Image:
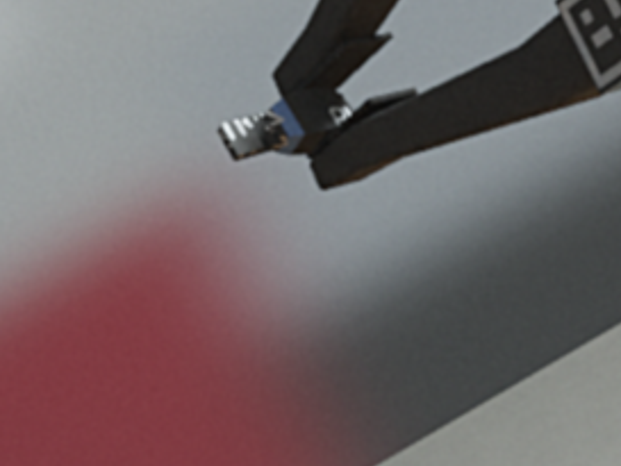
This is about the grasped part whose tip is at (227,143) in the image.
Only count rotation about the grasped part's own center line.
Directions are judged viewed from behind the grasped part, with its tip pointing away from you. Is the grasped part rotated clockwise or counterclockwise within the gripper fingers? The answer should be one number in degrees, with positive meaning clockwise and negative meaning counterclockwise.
10.4

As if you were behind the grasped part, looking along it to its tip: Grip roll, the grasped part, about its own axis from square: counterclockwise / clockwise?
Clockwise

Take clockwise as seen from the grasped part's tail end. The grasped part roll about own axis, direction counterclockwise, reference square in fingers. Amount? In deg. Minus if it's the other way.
-10.4
